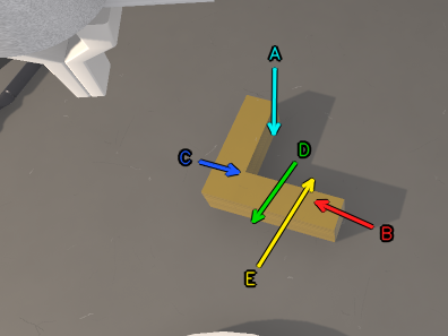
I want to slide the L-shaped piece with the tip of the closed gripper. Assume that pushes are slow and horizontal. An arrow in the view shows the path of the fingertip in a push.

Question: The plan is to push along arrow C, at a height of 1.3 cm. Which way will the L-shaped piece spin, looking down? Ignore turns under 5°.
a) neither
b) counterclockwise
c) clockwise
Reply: a
